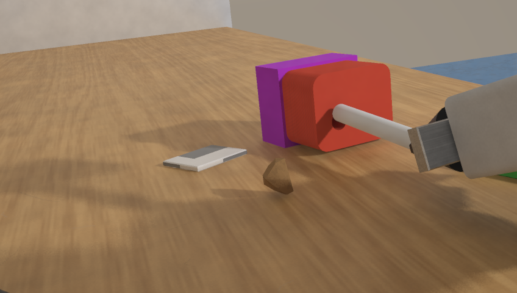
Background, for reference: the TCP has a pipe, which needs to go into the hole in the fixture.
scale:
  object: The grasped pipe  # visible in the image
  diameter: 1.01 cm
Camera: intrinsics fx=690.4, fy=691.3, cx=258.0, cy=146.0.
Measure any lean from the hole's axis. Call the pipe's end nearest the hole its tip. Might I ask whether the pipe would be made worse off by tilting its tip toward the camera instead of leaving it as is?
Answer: No
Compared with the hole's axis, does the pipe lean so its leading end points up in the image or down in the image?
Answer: up
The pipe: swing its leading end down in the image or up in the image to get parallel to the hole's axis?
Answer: down
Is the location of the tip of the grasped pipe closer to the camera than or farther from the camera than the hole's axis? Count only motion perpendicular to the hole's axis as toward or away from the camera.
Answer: closer
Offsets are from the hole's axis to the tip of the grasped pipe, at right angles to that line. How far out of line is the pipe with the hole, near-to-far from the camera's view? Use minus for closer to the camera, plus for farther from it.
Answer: -4.1 mm
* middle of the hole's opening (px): (339, 121)
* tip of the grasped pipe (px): (340, 112)
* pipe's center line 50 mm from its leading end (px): (389, 130)
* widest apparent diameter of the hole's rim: 18 px
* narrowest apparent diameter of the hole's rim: 14 px
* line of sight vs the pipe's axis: 32 degrees
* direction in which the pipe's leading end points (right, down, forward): [-0.40, -0.23, 0.89]
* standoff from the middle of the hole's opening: 4.8 mm
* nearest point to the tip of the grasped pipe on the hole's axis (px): (344, 122)
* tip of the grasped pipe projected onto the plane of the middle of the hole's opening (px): (335, 111)
